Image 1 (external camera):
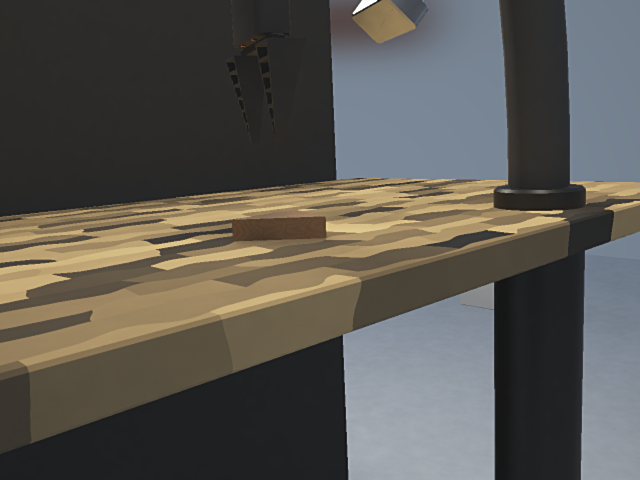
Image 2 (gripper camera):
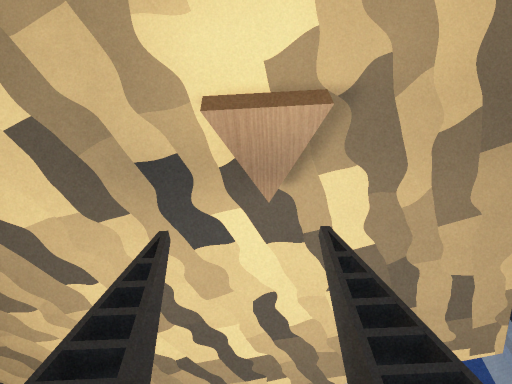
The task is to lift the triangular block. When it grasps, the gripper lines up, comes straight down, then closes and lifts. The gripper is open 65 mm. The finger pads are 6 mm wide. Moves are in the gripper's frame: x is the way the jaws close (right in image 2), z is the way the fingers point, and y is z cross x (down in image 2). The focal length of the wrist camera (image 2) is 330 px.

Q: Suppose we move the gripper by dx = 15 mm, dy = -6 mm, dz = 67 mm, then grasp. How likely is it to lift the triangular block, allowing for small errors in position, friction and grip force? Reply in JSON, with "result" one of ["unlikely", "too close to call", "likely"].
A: {"result": "too close to call"}
